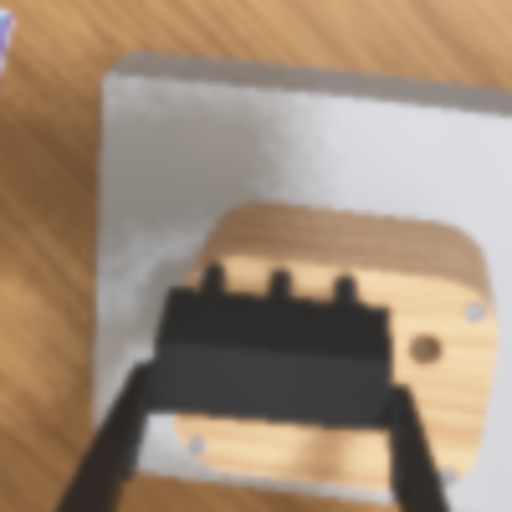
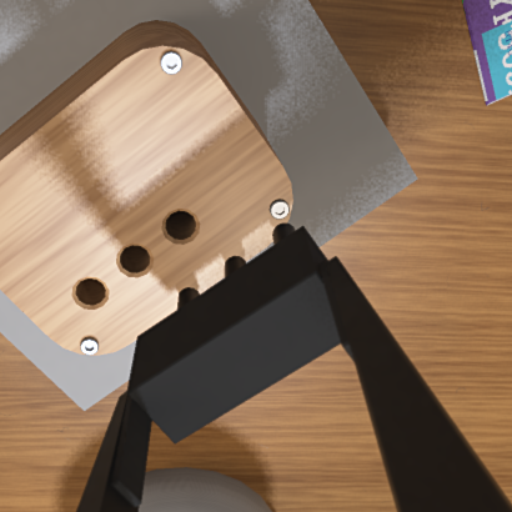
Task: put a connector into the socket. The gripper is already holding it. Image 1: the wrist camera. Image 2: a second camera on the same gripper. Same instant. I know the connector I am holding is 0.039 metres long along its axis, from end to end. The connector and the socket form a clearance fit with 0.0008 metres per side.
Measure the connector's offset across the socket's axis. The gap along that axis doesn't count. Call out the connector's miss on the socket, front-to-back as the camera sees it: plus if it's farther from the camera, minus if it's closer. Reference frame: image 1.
-11 mm

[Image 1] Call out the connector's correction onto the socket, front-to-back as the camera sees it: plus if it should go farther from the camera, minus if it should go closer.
+11 mm

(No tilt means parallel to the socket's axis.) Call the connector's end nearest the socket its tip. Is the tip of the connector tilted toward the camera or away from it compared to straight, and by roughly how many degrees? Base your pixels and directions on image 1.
Toward the camera, 4°

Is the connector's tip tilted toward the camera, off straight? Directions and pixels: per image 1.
Yes.

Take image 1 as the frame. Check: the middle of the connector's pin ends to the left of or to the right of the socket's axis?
left

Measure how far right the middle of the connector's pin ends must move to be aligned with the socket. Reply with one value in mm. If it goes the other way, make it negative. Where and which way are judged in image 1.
+17

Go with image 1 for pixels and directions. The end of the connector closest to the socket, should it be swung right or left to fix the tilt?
It should be swung right.

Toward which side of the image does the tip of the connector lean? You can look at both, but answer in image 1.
Left

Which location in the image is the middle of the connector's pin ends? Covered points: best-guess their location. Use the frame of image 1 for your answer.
[281, 279]

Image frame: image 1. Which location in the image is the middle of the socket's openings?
[362, 343]

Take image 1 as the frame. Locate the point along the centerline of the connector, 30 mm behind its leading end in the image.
[273, 360]

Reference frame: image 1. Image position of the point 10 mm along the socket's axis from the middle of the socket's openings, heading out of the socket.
[359, 366]

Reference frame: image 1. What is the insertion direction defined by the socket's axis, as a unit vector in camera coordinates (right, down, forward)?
[0.12, -0.42, 0.90]

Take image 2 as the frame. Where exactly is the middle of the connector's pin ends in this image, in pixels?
[235, 266]

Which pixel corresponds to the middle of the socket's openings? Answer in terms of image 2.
[135, 260]

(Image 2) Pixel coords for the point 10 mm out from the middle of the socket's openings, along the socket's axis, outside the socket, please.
[135, 281]

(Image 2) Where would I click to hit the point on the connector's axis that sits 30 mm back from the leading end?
[239, 336]

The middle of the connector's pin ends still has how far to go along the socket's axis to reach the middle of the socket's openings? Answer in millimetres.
4 mm

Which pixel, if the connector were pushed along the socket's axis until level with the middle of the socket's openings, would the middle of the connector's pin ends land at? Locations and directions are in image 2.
[233, 259]

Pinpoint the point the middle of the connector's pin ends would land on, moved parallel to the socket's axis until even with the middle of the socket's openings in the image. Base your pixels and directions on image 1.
[283, 272]
